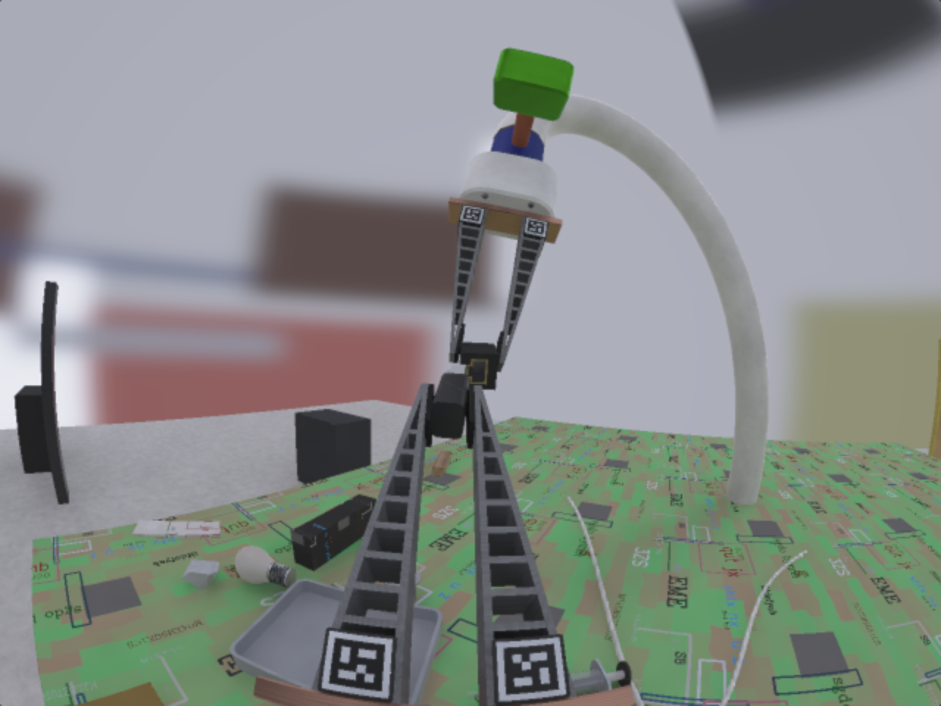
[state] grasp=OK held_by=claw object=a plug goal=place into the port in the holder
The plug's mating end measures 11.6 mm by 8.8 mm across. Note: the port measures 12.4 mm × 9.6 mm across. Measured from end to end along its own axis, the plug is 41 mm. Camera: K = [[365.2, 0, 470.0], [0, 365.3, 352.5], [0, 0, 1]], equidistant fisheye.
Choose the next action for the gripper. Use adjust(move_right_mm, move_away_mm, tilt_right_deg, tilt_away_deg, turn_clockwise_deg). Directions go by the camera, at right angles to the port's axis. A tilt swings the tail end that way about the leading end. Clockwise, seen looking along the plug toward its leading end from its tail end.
adjust(10.5, 8.2, 7, -5, 0)
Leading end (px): [458, 375]
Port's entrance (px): [478, 371]
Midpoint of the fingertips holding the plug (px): [450, 399]
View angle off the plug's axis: 26 deg
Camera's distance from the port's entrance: 20.2 cm
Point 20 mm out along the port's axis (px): [481, 384]
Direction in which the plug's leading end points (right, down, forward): [0.07, -0.36, 0.93]
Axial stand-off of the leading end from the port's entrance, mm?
Hard to tell at this size: about 19 to 40 mm. A closer look would help.
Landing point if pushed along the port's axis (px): [458, 359]
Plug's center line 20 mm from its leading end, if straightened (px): [458, 390]
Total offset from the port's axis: 13.4 mm
